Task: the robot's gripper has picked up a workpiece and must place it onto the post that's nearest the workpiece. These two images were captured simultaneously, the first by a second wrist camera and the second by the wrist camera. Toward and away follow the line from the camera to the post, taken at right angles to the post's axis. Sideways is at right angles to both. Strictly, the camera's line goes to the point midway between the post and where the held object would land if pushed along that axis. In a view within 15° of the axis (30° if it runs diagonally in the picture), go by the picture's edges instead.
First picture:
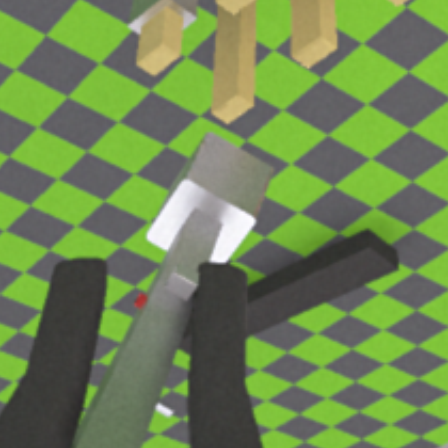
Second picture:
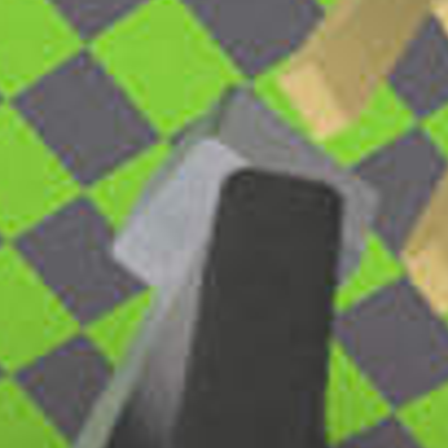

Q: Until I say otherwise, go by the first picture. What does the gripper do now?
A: Tilt the workpiece's back end 14° right and 11° to the far side, pivoting on its leading end. Turn it 18° clockwise, as seen from its back end. Move the workpiece 1.0 mm right and 0.8 mm to the far side. Then push it straight on.
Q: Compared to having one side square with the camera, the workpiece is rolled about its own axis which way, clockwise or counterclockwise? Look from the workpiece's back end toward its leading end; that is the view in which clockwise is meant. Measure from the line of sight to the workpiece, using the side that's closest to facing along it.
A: clockwise
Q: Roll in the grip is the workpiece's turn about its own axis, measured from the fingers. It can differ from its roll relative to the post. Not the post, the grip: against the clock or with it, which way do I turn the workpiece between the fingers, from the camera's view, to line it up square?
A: against
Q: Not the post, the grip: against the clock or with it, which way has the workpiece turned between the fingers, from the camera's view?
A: with
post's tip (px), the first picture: (232, 111)
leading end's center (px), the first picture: (222, 178)
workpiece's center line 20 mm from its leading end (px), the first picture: (174, 285)
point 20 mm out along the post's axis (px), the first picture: (227, 228)
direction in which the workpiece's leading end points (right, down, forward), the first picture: [0.25, -0.52, 0.82]
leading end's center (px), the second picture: (260, 191)
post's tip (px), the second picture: (313, 104)
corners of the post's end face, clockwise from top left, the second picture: (275, 82), (309, 65), (351, 127), (317, 143)
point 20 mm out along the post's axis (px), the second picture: (201, 261)
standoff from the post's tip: 12.6 mm
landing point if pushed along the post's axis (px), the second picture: (326, 97)
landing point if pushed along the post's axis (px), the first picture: (225, 107)
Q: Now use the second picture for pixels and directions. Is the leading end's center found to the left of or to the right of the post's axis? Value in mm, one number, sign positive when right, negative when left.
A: 0.5
